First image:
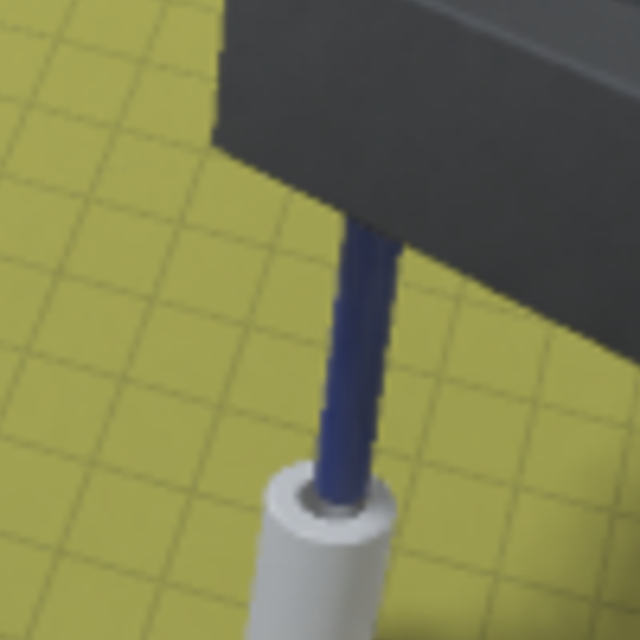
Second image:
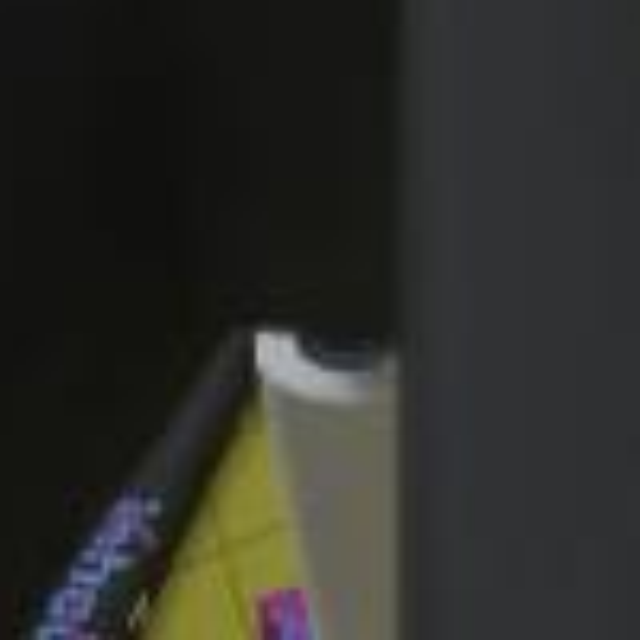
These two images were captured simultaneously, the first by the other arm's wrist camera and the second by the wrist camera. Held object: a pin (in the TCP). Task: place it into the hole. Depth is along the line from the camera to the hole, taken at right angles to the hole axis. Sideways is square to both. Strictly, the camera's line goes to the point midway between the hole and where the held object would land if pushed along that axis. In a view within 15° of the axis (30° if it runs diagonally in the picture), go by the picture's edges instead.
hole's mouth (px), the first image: [332, 497]
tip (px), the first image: [339, 499]
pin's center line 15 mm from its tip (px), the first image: [358, 350]
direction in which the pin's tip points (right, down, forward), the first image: [-0.02, 0.88, 0.48]
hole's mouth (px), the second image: [347, 340]
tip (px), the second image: [343, 344]
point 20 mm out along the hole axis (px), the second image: [304, 48]
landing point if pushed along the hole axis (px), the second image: [344, 347]
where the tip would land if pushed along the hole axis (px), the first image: [338, 501]
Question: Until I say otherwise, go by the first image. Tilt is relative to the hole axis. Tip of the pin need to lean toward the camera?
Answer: Yes
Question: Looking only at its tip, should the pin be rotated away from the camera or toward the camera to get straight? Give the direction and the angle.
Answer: Toward the camera, 2°
